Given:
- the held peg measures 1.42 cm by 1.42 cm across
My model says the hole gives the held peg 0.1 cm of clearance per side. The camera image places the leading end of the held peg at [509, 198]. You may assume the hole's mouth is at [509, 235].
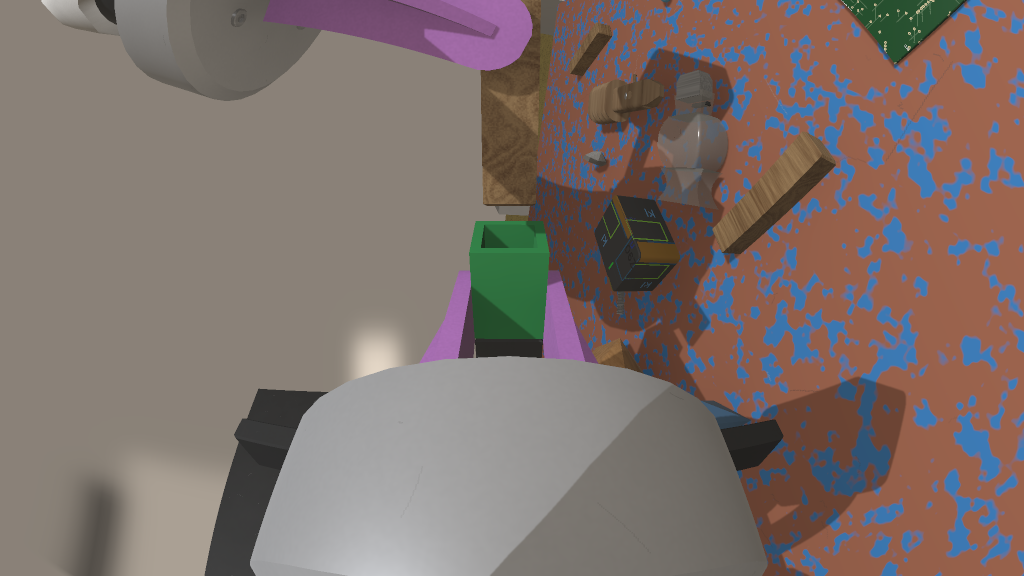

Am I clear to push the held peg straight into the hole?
Yes. It's lined up and straight, so guide it straight in.
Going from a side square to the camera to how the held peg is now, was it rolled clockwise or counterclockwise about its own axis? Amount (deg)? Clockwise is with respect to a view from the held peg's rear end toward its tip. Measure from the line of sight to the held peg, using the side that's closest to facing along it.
0°
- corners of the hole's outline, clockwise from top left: [484, 224], [534, 224], [537, 247], [480, 247]
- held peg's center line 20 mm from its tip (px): [509, 130]
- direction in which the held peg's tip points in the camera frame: [-0.01, 0.83, 0.55]
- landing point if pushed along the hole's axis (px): [509, 235]
